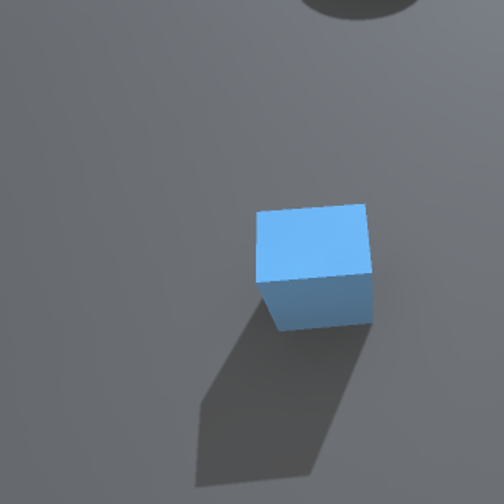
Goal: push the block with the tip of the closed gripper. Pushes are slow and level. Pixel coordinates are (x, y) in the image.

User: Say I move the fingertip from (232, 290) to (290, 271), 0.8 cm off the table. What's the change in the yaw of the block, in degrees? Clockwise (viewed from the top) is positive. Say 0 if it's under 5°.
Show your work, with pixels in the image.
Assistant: In the image, it goes mostly right.
The center of mass is at (319, 271). Projected to the push's height, it's at (322, 287).
The push's line passes above the center of mass.
Pushing right, above the center of mass, turns it clockwise.
Answer: 15
